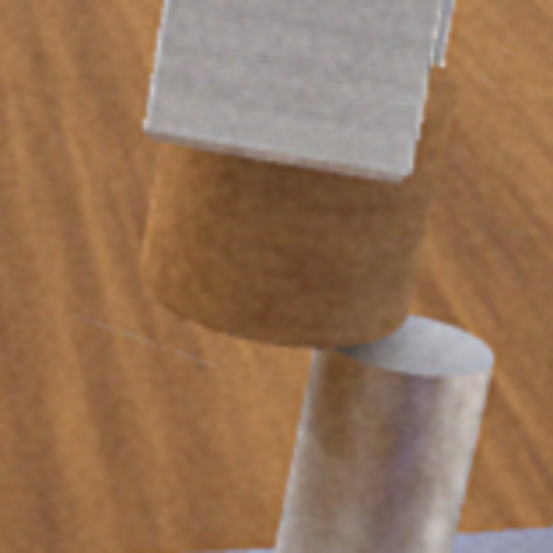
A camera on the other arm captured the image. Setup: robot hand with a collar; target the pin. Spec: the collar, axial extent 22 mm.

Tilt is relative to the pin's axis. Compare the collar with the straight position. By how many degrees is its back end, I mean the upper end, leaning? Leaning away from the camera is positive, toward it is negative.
-4.6°
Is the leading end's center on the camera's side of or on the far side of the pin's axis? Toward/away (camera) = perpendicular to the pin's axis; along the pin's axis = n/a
far side
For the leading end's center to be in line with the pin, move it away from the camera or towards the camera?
towards
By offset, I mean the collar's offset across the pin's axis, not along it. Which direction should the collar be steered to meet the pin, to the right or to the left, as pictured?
It should be steered to the right.
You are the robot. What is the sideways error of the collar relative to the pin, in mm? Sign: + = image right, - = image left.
-12.4 mm
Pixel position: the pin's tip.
(405, 342)
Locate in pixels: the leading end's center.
(273, 290)
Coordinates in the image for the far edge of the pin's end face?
(409, 314)
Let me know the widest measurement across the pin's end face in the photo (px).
179 px
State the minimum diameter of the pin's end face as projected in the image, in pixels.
57 px
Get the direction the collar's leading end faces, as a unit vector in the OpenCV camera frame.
[-0.10, 0.88, 0.47]
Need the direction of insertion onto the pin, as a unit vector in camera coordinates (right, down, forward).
[-0.11, 0.91, 0.40]
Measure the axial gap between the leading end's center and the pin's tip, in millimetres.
1.1 mm
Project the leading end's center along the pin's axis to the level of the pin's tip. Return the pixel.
(271, 302)
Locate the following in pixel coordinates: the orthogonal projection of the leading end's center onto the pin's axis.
(408, 330)
